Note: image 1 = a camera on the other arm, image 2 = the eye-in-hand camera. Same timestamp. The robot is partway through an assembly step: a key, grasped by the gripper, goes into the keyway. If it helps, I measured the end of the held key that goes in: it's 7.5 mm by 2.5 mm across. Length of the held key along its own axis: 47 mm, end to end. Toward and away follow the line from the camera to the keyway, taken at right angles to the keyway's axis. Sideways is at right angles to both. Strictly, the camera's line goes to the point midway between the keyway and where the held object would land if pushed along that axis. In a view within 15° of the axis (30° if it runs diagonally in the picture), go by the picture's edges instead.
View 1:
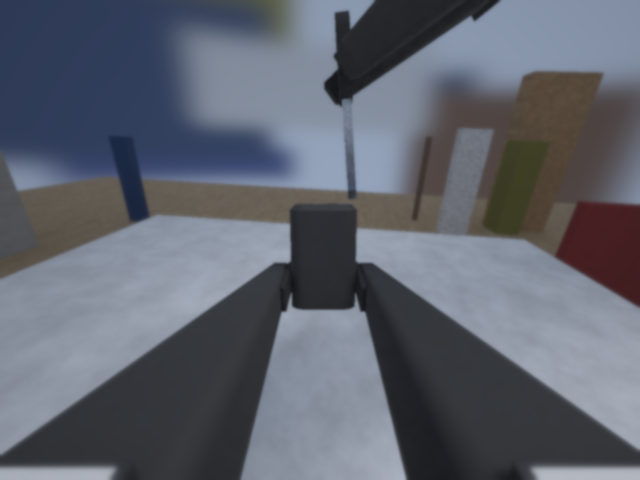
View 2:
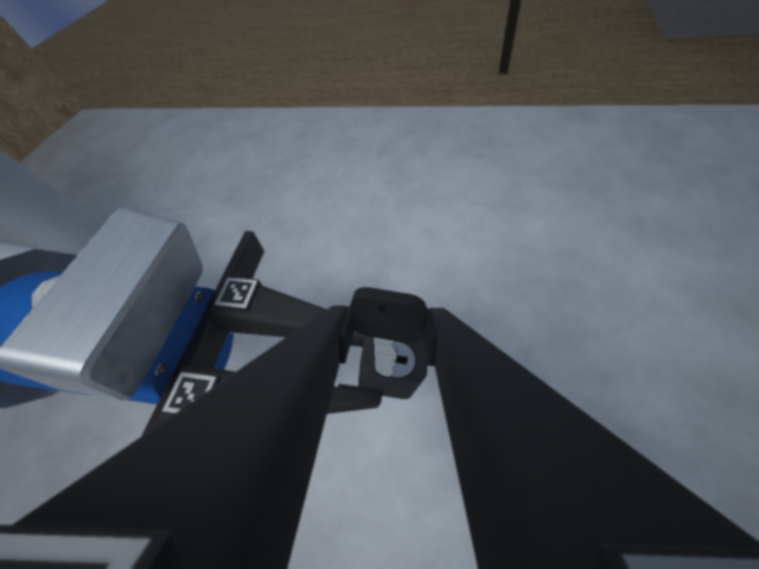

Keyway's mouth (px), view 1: (332, 203)
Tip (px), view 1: (352, 199)
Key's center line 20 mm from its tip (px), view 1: (348, 130)
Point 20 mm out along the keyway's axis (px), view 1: (332, 139)
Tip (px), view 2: (386, 372)
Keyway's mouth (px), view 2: (397, 359)
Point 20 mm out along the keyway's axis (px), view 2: (405, 338)
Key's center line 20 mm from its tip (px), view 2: (387, 346)
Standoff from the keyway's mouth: 2 mm
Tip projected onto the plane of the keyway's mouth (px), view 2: (386, 373)
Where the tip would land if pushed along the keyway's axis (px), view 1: (352, 203)
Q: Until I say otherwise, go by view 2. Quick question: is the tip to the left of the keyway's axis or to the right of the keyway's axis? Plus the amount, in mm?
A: 2 mm left
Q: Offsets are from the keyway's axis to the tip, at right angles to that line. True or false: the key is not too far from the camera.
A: True
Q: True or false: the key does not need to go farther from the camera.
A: False
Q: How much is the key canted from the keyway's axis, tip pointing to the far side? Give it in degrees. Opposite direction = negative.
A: -4
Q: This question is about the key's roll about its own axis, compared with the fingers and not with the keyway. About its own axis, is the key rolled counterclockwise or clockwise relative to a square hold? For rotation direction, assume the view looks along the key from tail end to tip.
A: Clockwise
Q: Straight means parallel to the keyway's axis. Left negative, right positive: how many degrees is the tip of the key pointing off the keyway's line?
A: 7°
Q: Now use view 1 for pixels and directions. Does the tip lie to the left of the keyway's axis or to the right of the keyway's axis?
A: Right
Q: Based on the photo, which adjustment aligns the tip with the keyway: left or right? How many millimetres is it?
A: 6 mm left
